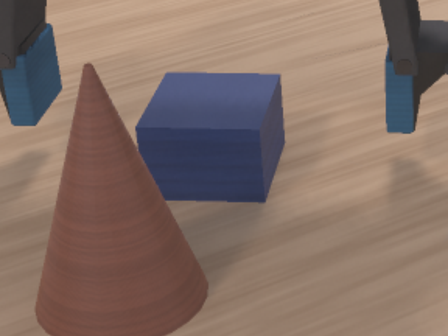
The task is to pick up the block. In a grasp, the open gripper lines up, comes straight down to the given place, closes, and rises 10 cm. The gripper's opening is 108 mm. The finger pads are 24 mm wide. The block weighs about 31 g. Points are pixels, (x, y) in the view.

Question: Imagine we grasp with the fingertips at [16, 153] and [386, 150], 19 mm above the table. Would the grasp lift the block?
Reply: Yes
